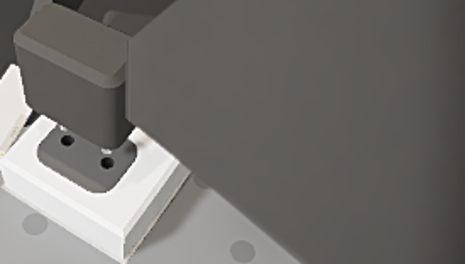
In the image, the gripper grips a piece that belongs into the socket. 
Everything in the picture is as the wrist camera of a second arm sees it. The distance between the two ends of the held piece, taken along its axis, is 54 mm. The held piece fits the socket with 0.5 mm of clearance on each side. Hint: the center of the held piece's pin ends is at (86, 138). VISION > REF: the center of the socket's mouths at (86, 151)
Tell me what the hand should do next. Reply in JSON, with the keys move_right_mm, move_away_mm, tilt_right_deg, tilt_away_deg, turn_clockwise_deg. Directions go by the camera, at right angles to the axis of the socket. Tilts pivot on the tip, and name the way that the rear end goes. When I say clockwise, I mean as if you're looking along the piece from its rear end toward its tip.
{"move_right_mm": -0.2, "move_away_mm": -0.3, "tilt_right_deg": 0, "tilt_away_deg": 0, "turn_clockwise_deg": 0}

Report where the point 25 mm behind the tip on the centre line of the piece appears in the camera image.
(83, 96)

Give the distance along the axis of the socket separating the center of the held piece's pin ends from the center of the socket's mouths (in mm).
8

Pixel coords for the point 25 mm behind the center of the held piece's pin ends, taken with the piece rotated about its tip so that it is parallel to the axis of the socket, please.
(83, 96)

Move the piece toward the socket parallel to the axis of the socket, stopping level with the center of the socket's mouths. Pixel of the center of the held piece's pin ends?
(87, 151)
